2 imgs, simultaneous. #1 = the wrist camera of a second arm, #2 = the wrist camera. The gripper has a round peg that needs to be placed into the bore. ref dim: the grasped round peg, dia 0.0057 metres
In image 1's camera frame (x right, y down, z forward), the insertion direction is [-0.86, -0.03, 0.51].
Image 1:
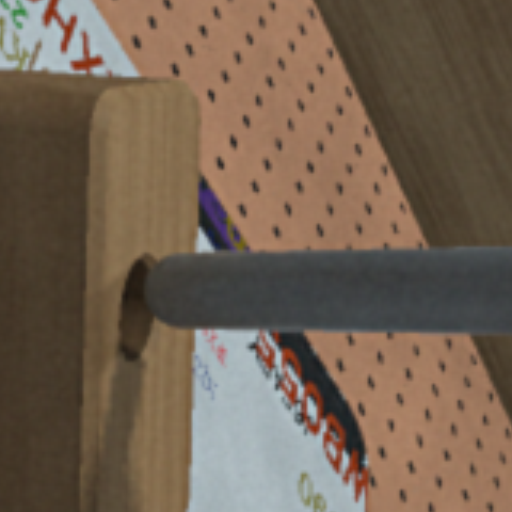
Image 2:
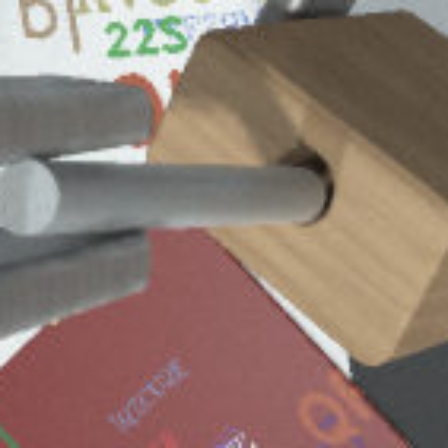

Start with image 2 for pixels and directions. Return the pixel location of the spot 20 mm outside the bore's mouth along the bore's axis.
(179, 210)
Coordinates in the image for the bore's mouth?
(300, 184)
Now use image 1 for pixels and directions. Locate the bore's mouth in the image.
(142, 311)
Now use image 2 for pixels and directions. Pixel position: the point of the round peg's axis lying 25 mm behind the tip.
(212, 195)
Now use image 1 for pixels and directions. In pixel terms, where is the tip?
(152, 290)
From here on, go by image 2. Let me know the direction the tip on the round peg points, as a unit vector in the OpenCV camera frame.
[0.45, 0.15, 0.88]
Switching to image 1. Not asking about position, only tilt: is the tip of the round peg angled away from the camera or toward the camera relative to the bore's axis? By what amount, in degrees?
16° away
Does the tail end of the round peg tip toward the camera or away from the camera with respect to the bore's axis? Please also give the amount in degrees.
16° toward
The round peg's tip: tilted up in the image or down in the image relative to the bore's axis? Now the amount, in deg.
5° down
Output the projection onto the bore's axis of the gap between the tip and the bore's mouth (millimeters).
0.8
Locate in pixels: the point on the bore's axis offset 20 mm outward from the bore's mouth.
(407, 345)
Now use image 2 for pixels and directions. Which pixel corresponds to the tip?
(307, 194)
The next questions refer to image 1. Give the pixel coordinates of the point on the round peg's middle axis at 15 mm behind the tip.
(325, 290)
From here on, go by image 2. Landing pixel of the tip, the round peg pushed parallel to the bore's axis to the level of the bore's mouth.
(311, 193)
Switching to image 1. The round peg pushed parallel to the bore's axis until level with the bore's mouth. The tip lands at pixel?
(142, 289)
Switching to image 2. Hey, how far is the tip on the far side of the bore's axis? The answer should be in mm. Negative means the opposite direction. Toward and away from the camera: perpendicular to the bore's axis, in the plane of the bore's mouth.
-1.2
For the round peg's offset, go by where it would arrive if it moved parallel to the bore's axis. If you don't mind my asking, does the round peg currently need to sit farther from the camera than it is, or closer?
farther
